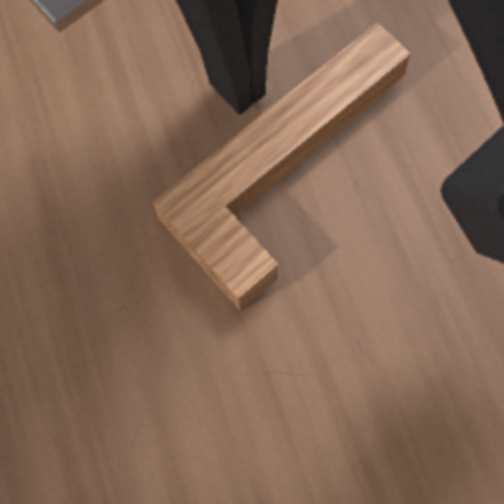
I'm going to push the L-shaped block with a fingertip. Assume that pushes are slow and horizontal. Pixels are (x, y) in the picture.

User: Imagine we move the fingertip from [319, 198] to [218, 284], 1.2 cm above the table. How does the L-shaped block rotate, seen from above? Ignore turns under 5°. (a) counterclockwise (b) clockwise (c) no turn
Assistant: b
